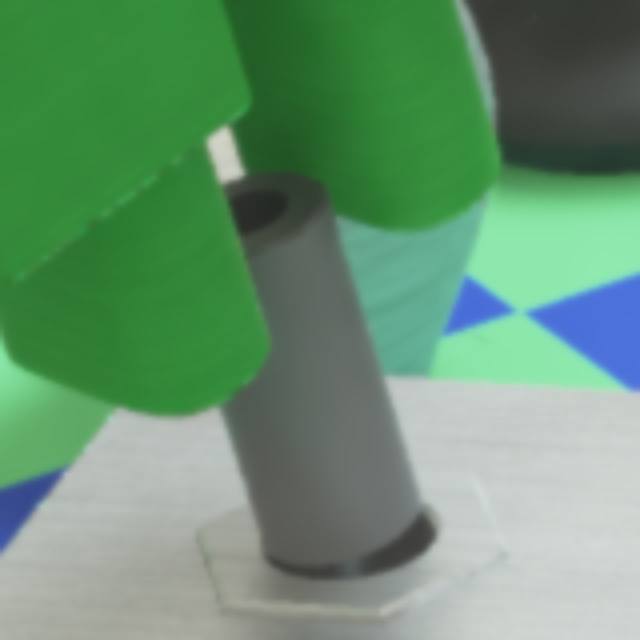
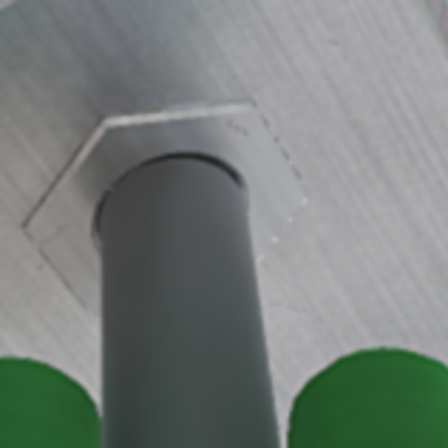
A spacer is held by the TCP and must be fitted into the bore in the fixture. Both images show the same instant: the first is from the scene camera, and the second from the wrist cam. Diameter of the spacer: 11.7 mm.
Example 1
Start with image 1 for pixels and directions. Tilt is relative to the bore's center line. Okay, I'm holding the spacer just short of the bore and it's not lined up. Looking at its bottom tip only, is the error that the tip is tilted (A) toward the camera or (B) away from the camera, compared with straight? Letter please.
B
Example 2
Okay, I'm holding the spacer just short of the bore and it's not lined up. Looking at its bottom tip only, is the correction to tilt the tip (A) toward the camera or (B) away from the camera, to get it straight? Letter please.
A
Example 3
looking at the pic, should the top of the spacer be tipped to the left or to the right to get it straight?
right
